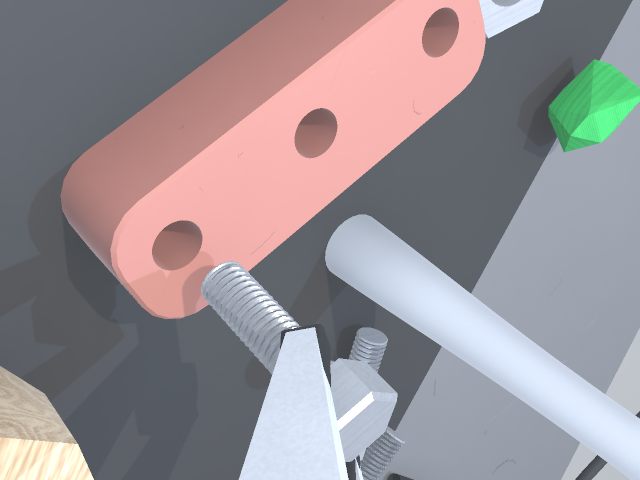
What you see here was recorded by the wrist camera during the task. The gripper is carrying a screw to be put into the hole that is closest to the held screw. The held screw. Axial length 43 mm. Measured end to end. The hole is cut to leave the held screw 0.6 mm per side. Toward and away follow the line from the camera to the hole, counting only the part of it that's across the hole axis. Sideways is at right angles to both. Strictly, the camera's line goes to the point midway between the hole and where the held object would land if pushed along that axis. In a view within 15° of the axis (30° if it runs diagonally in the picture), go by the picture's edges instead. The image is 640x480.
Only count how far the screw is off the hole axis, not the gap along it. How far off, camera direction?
8 mm too far from the camera.

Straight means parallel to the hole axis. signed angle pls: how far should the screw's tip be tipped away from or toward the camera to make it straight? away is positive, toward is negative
+9°

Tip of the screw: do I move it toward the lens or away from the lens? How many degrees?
Away from the lens, 9°

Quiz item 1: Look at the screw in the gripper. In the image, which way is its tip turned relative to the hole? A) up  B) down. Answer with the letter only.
A

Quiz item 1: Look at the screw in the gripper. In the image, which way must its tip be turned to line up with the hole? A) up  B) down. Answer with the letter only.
B
